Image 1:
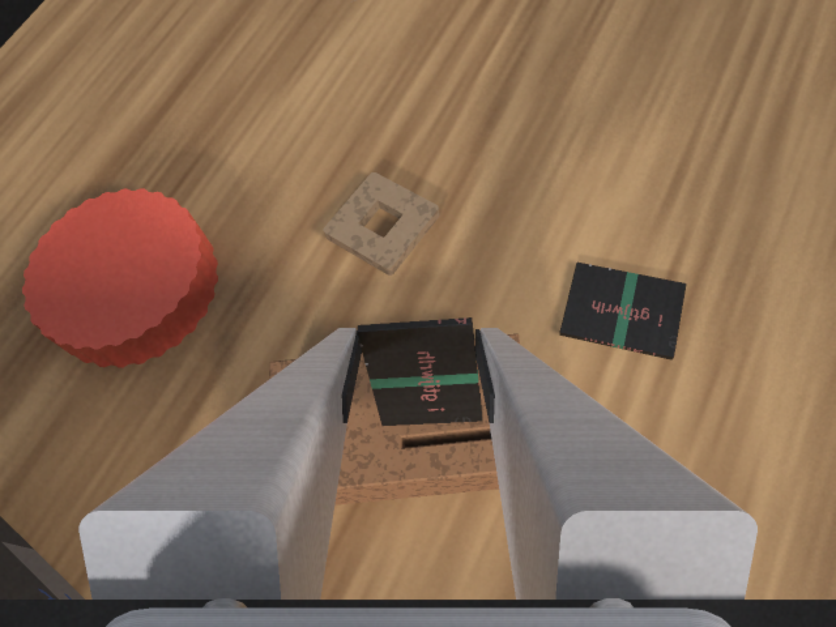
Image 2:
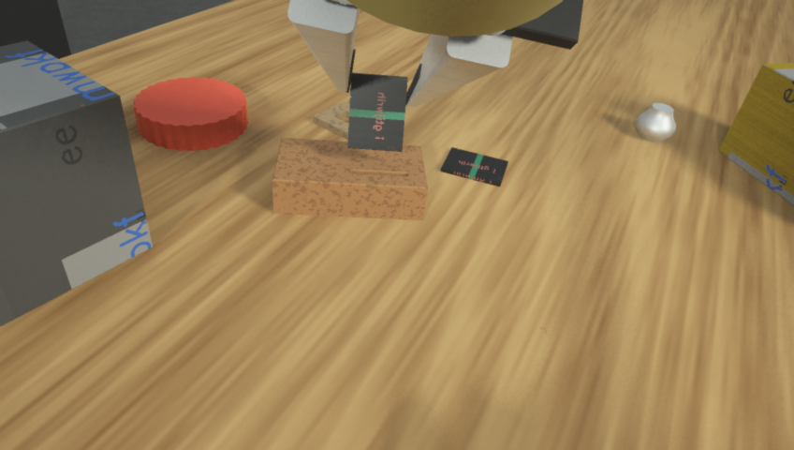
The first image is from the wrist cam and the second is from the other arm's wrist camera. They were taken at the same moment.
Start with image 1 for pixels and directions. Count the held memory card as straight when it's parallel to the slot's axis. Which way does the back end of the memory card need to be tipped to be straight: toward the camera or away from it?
The back end needs to be tipped toward the camera.
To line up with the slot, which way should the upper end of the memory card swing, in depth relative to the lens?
Toward the lens
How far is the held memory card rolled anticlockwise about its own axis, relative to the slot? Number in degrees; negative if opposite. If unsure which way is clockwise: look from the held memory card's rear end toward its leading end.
-4.1
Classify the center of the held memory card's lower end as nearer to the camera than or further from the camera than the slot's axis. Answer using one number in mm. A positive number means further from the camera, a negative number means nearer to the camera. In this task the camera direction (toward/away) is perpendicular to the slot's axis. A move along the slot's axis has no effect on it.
1.7
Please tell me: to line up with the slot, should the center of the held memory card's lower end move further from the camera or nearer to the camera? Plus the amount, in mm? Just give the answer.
1.7 mm nearer
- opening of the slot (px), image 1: (449, 437)
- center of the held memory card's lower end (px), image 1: (432, 420)
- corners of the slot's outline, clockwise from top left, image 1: (401, 437), (498, 427), (499, 437), (401, 447)
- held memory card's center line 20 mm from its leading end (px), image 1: (421, 363)
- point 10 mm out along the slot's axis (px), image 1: (446, 425)
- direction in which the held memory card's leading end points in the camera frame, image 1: [0.13, 0.71, 0.69]
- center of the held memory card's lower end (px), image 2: (374, 149)
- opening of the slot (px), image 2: (380, 172)
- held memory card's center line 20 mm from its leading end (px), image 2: (377, 103)
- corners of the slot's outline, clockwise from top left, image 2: (353, 169), (407, 172), (407, 175), (353, 172)
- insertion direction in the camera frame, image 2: [-0.10, 0.78, 0.61]
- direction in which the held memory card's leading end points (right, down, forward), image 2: [-0.07, 0.95, 0.30]
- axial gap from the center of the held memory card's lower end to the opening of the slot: 11.2 mm
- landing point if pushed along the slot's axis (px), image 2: (373, 171)
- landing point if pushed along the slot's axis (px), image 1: (436, 434)
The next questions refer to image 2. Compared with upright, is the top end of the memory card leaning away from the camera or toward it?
away
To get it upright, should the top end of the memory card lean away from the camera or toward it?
toward
